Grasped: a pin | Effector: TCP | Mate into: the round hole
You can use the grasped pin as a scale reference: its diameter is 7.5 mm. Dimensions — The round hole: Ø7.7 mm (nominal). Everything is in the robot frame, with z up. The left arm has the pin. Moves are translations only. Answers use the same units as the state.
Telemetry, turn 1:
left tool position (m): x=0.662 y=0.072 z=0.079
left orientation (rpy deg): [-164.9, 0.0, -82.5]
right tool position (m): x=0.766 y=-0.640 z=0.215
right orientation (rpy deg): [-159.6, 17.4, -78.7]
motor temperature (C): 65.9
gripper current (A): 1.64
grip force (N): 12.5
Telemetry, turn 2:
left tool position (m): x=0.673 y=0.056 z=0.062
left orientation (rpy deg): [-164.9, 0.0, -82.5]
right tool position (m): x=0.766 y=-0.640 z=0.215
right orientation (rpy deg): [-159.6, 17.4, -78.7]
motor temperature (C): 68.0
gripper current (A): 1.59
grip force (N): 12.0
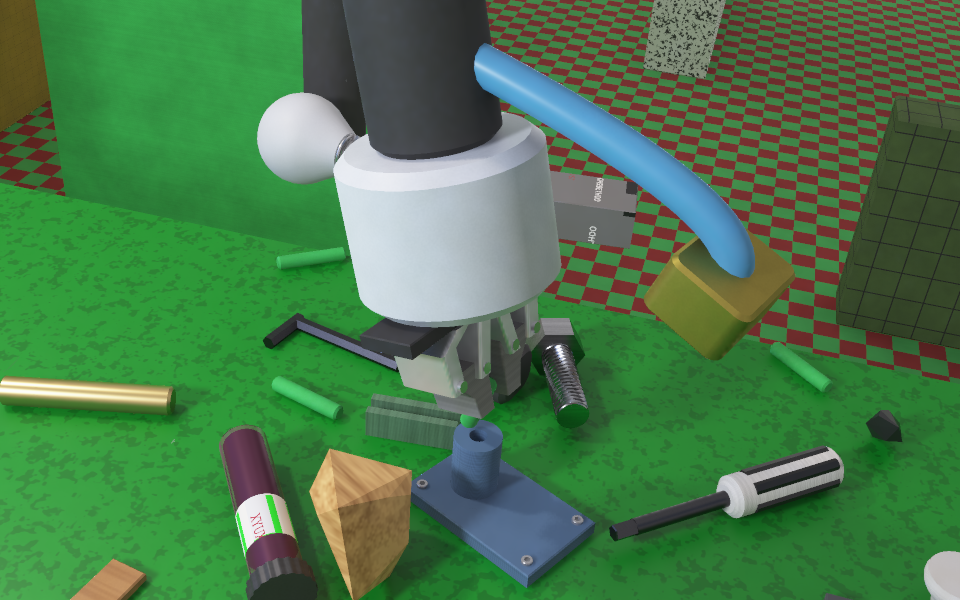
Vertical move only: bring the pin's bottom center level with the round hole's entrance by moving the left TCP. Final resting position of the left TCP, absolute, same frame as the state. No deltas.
x=0.673 y=0.056 z=0.058
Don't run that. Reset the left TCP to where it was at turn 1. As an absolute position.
x=0.662 y=0.072 z=0.079
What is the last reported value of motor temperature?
68.0 C
